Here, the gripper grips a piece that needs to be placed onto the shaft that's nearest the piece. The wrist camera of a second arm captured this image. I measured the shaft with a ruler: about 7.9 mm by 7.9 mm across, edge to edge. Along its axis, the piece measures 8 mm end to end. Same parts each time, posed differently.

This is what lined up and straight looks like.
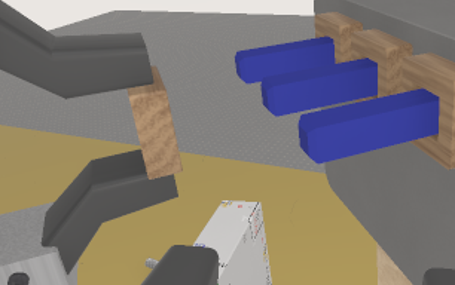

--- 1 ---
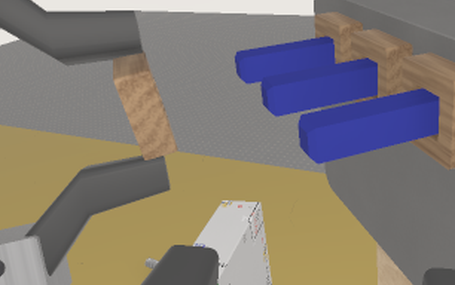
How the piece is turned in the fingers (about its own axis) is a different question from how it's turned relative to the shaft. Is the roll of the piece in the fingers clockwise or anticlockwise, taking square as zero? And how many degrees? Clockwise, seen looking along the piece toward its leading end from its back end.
21 degrees clockwise
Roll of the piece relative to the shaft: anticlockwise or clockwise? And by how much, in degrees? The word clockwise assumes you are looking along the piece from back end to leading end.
2 degrees anticlockwise
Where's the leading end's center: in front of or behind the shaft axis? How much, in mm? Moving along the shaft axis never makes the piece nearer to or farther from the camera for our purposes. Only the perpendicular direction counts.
2 mm behind
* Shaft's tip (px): (264, 97)
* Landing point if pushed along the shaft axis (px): (259, 80)
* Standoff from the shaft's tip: 24 mm

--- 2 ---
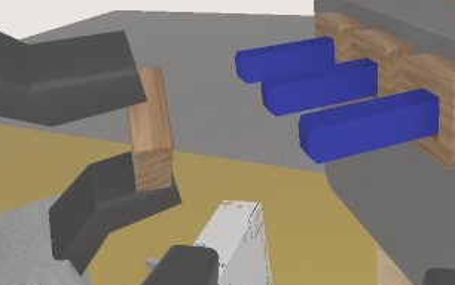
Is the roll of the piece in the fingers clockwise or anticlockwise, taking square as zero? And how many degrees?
19 degrees clockwise
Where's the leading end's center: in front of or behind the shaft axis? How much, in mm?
6 mm in front
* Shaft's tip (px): (264, 97)
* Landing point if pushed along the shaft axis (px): (272, 106)
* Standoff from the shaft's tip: 25 mm

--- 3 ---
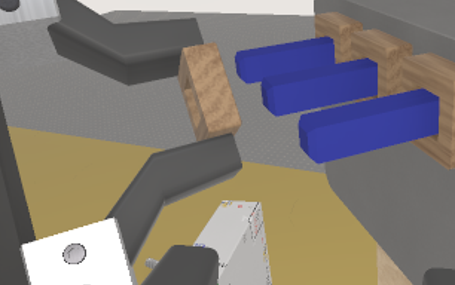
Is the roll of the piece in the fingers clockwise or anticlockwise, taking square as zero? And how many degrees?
0 degrees
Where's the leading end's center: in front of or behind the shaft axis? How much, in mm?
1 mm in front
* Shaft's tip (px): (264, 97)
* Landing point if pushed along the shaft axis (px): (263, 88)
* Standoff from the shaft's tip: 10 mm

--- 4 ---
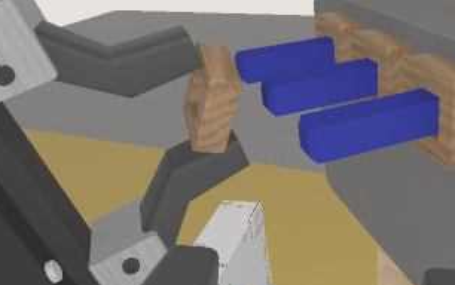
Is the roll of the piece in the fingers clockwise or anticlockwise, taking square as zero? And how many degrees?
16 degrees clockwise
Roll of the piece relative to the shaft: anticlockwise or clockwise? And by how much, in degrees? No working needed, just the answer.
12 degrees clockwise
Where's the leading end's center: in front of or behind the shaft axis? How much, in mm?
4 mm behind
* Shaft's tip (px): (264, 97)
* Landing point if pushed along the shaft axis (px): (259, 92)
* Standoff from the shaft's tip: 9 mm

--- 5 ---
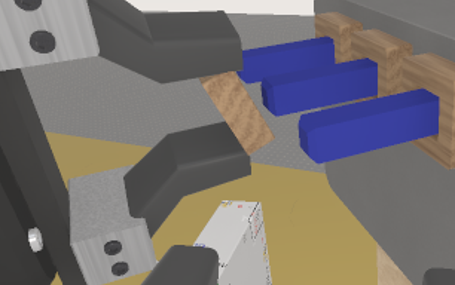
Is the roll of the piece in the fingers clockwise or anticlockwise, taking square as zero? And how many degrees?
22 degrees anticlockwise
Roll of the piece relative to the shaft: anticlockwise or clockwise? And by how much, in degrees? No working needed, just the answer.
7 degrees anticlockwise
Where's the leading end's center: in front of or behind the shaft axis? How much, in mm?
1 mm in front
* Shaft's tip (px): (264, 97)
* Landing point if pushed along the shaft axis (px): (264, 91)
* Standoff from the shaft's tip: 4 mm

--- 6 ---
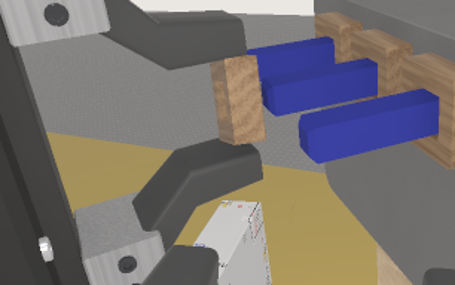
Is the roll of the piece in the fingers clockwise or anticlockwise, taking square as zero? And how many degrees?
19 degrees anticlockwise
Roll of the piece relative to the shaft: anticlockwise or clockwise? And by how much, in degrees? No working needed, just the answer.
19 degrees anticlockwise
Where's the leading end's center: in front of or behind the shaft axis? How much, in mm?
1 mm behind
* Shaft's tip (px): (264, 97)
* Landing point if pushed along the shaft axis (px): (262, 96)
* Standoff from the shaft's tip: 3 mm

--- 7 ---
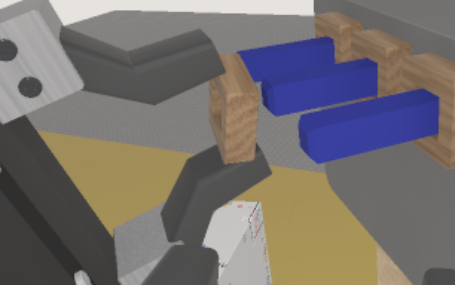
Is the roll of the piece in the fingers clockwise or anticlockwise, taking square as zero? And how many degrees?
13 degrees clockwise
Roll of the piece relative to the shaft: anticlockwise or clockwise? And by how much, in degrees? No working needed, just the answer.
13 degrees clockwise
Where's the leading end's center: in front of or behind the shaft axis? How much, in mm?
4 mm behind
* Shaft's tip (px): (264, 97)
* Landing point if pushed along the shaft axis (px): (262, 103)
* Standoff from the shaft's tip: 4 mm
